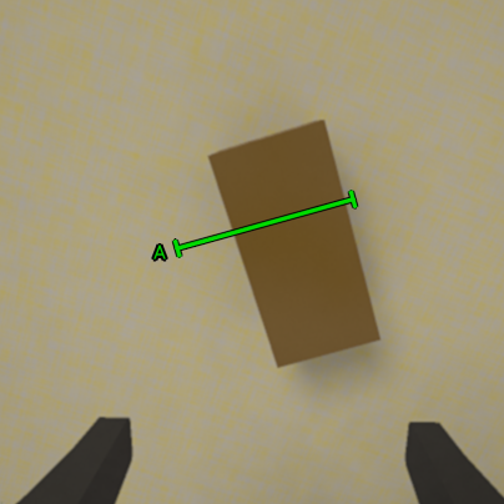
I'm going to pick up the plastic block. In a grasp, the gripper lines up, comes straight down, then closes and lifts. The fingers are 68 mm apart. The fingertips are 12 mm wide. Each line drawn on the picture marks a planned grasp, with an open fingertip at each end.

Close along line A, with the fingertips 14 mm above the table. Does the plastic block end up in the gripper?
Yes.
